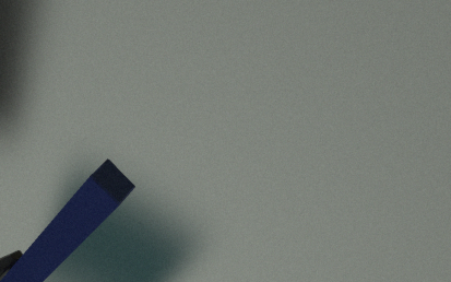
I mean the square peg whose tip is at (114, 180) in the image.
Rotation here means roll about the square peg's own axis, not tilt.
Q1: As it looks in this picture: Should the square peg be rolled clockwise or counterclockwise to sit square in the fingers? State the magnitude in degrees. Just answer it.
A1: 12.6° clockwise

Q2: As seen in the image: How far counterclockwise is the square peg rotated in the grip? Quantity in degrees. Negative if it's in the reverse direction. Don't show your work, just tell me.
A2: +12.6

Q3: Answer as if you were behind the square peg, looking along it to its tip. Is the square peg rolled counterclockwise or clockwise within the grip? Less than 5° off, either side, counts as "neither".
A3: clockwise

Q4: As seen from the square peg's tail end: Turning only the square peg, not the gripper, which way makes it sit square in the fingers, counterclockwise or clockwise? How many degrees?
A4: 12.6° counterclockwise
